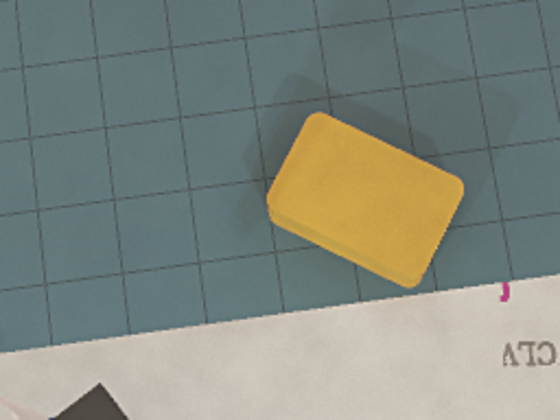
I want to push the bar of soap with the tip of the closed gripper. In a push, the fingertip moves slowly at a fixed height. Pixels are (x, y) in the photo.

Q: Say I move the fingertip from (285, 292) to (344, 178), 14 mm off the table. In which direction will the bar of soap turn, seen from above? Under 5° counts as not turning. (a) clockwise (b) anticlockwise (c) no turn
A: a
